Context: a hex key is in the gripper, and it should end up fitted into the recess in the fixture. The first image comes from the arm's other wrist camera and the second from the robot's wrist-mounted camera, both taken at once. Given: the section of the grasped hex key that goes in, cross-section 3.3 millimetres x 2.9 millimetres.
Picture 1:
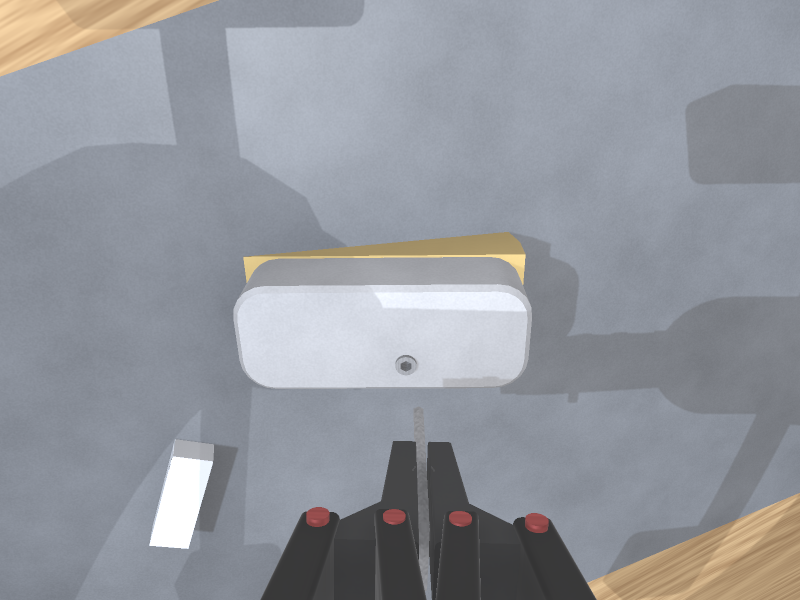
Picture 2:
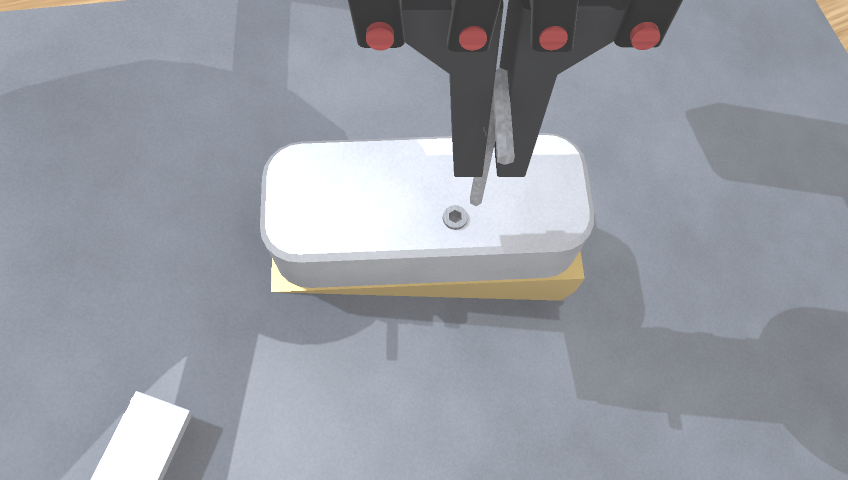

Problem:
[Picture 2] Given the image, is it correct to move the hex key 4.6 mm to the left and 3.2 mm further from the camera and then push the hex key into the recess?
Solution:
No. Swing the hex key's back end 2° nearer to the camera, pivoting on its tip. Twist it 2° anticlockwise, as seen from its back end. Then make that move, and push it straight in.

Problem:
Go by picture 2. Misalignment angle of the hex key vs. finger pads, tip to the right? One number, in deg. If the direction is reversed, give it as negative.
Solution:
-1
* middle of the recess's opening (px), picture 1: x=405, y=366
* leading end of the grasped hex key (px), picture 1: x=418, y=410
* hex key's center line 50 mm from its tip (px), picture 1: x=423, y=536
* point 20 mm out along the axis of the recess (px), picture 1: x=405, y=402
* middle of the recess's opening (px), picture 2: x=455, y=216
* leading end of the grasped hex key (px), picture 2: x=475, y=200
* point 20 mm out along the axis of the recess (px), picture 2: x=459, y=184
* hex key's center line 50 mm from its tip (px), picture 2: x=500, y=77
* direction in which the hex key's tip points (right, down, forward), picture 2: [-0.03, 0.41, 0.91]
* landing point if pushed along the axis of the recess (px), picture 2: x=469, y=229
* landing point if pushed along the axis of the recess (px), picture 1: x=417, y=377
